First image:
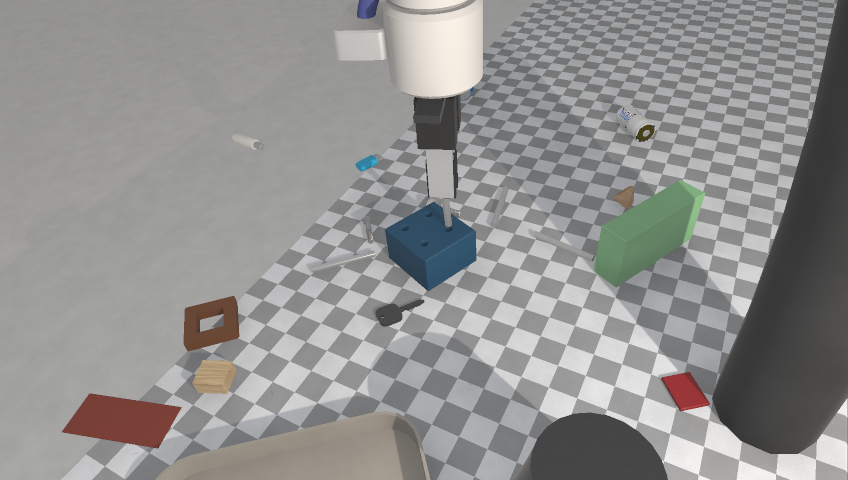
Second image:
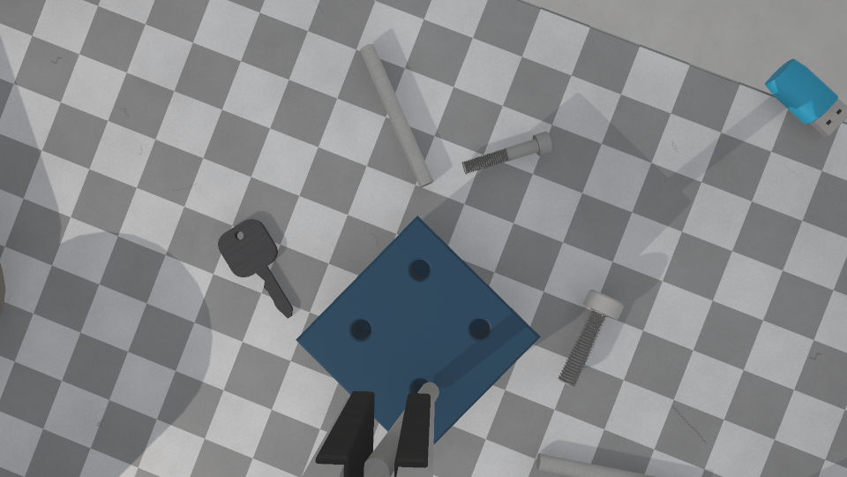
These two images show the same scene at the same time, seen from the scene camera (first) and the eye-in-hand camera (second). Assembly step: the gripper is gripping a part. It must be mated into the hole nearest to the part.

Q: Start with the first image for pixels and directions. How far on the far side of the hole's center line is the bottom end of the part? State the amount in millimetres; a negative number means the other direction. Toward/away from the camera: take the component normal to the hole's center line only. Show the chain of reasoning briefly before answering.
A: The first image: tip at (448, 224), hole at (448, 228)
The second image: tip at (430, 391), hole at (420, 389)
Let g be the gap along the axis, d the offset away from the first image's camera, and s the offset to the right in the first image
s ≈ 0.2 mm
In the first image it looks 4.5 mm out along the axis: 0.76 g + 0.65 d = 4.5
In the second image it looks 3.3 mm across the axis (right is positive): 0.97 d + 0.23 s = 3.3
Solving: g = 3.1 mm, d = 3.4 mm
Final answer: 3.4
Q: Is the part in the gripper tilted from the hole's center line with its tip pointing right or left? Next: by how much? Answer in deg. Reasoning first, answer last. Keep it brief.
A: Tip at (448, 224)
30 mm back along its center line: (446, 203)
If it were straight, that would be at (447, 199)
The difference has a component of 1.3 px left
At about 1.08 px/mm, that's 1.3 / 1.08 = 1.2 mm
Its back end leans asin(1.2 / 30) = 2° that way, so its tip points right
Final answer: 2° right
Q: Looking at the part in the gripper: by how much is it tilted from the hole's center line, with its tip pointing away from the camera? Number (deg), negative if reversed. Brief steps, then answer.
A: Tip at (448, 224)
30 mm back along its center line: (446, 203)
If it were straight, that would be at (447, 199)
The difference has a component of 3.4 px toward the camera
At about 0.67 px/mm, that's 3.4 / 0.67 = 5.1 mm
Its back end leans asin(5.1 / 30) = 10° that way, so its tip points away from the camera
Final answer: 10
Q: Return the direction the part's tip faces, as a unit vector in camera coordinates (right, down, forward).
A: [0.11, 0.62, 0.78]
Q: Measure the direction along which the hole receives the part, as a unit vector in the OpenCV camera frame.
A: [0.07, 0.74, 0.67]
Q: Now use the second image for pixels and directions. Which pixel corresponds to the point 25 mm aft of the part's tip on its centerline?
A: (414, 414)
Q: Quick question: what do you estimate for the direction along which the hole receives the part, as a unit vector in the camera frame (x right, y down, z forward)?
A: [0.02, 0.00, 1.00]
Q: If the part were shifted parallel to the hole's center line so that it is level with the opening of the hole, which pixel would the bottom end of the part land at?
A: (430, 388)
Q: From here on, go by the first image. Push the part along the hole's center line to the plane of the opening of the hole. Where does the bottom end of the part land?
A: (448, 226)
